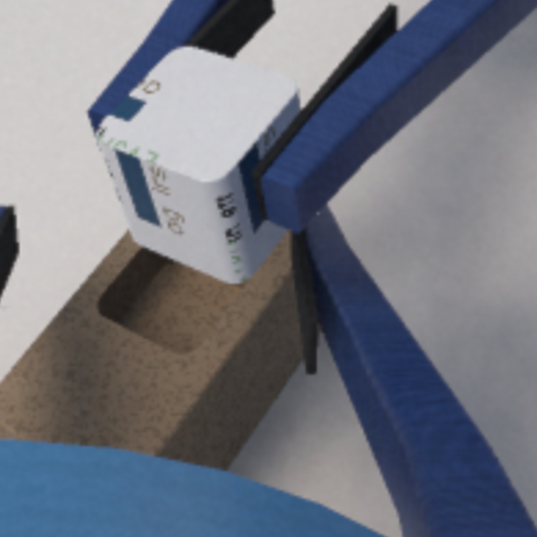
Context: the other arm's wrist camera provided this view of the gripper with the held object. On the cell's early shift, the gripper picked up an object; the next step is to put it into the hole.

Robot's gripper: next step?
Shift the object 11.0 mm to the left and 12.9 mm away from the viewer. Then slide it straight in.
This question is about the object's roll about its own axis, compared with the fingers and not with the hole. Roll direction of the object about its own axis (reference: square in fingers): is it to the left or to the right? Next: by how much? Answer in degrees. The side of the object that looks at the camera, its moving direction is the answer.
0.0°
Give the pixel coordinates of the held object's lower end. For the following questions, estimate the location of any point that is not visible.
(222, 212)
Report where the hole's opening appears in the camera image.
(174, 288)
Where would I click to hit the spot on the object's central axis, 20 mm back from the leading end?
(198, 115)
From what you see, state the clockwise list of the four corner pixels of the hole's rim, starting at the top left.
(160, 223), (259, 266), (189, 360), (89, 309)
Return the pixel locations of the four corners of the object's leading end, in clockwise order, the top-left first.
(204, 145), (320, 187), (242, 290), (124, 238)
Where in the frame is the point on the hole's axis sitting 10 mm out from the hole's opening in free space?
(163, 254)
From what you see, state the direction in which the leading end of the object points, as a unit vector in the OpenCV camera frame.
[0.11, 0.64, 0.76]
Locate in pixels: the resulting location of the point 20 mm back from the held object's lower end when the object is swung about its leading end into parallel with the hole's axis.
(200, 117)
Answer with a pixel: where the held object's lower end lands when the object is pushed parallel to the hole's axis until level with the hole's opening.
(249, 327)
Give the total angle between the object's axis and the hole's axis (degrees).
1.3°
